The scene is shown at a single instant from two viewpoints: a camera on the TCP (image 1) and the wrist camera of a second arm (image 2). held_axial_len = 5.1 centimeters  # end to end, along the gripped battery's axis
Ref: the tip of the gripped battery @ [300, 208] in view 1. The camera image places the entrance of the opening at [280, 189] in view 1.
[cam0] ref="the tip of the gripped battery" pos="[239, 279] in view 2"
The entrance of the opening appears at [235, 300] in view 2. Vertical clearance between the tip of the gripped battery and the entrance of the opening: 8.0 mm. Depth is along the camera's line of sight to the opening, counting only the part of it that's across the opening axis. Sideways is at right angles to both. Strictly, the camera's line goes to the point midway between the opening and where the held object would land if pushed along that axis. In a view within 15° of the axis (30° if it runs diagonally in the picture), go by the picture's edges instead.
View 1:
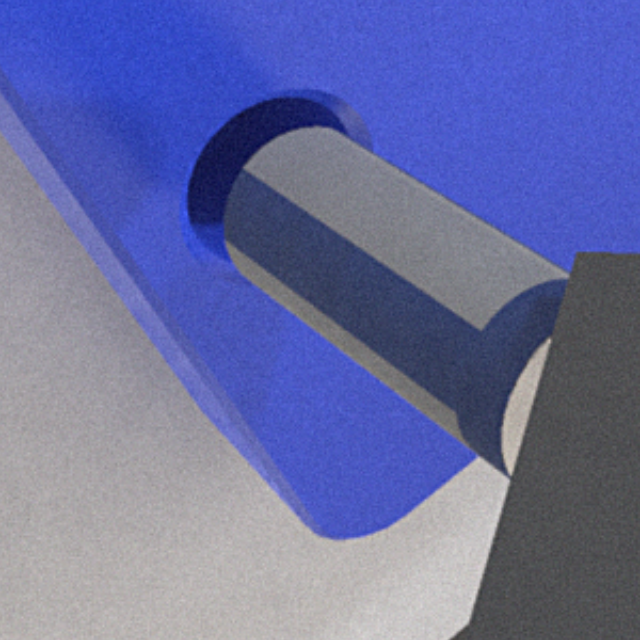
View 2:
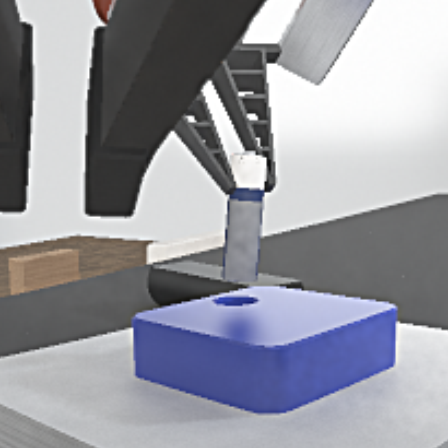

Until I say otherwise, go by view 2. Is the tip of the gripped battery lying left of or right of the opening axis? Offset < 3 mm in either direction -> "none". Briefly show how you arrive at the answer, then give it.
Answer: Tip at [239, 279], opening at [235, 300]
Gap along the axis ≈ 8.0 mm
Pushed straight in, it lands at [239, 298]
Its miss has a component of 4.3 px right
Scale that way ≈ 2.47 px/mm
Offset = 4.3 / 2.47 = 1.7 mm
Answer: none

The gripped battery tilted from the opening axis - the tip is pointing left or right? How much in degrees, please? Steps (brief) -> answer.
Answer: Tip at [239, 279]
50 mm back along its center line: [248, 155]
If it were straight, that would be at [236, 154]
The difference has a component of 12.7 px right
At about 2.51 px/mm, that's 12.7 / 2.51 = 5.1 mm
Its rear end leans asin(5.1 / 50) = 6° that way, so its tip points left
Answer: Left, 6 deg

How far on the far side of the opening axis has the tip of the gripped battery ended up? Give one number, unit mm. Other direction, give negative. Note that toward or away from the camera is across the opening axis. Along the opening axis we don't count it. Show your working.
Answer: View 2: tip at [239, 279], opening at [235, 300]
View 1: tip at [300, 208], opening at [280, 189]
Let g be the gap along the axis, d the offset away from view 2's camera, and s the offset to the right in view 2
s ≈ 1.8 mm
In view 2 it looks 8.5 mm out along the axis: 0.98 g + 0.21 d = 8.5
In view 1 it looks 2.2 mm out along the axis: 0.65 g - 0.67 d - 0.36 s = 2.2
Solving: g = 7.9 mm, d = 3.4 mm
Answer: +3.4

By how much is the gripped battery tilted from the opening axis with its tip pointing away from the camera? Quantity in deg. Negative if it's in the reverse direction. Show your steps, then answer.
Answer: If it were straight, the gripped battery would be seen about 79° from end-on
It's seen about 81° from end-on
Its rear end leans 81 - 79 = 2° farther from the camera, so its tip points closer to the camera
Answer: -2

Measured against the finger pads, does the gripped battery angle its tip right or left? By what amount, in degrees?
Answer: Left, 6 deg
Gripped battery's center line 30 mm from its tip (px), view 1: [521, 360]
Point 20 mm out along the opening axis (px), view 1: [406, 301]
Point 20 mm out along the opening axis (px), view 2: [234, 251]
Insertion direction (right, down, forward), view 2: [0.04, 0.99, 0.10]
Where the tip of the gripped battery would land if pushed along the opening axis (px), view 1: [252, 166]
